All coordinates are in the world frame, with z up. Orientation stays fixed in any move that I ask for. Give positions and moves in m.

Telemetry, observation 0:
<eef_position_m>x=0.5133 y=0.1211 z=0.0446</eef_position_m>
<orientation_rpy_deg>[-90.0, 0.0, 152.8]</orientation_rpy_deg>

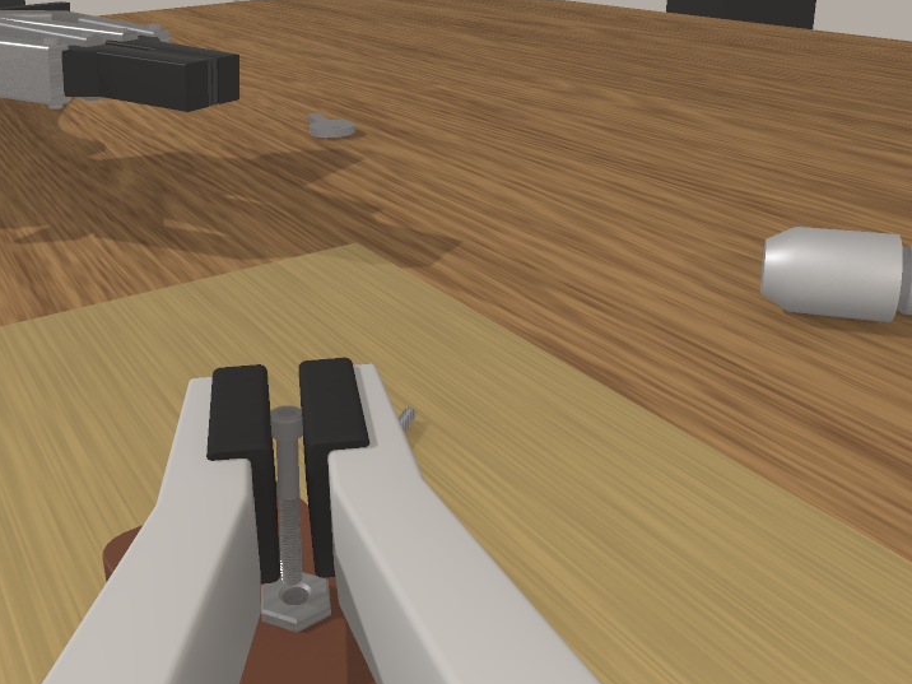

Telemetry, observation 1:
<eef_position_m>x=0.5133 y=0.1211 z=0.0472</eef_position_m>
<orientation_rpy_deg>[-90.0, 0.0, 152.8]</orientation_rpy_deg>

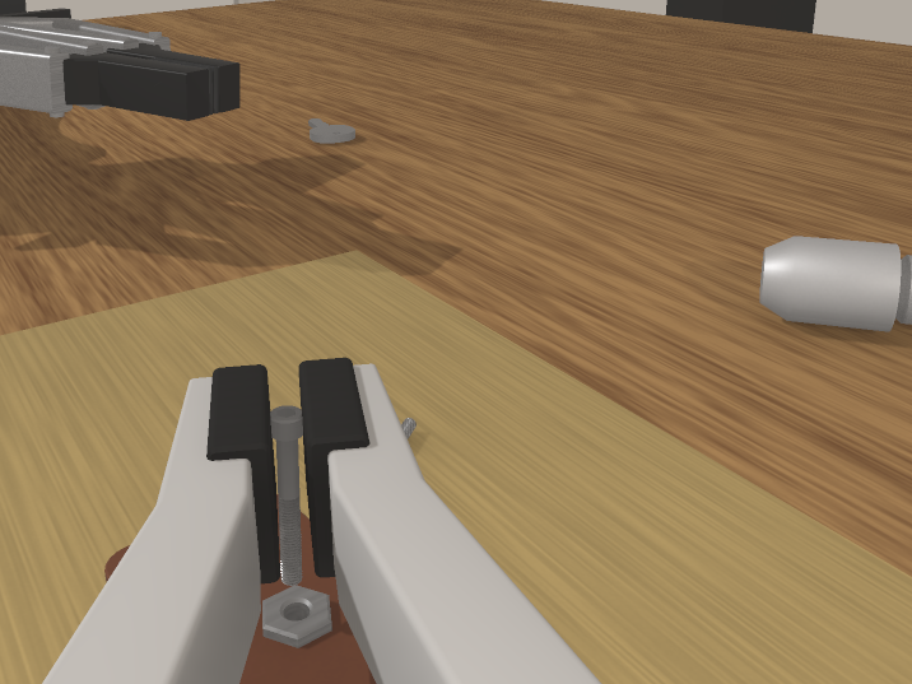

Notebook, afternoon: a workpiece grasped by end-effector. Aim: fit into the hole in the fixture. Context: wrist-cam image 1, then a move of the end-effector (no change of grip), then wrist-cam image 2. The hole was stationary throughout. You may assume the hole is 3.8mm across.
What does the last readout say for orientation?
[-90.0, 0.0, 152.8]

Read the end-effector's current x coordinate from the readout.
0.5133 m

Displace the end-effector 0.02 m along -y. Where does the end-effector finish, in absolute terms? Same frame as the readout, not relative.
x=0.5133 y=0.1011 z=0.0472
